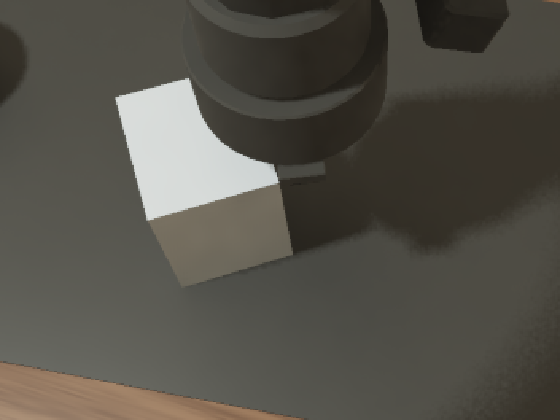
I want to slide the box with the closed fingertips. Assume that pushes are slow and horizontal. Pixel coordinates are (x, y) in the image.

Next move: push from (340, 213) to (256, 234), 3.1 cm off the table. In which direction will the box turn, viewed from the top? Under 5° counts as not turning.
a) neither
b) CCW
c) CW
c
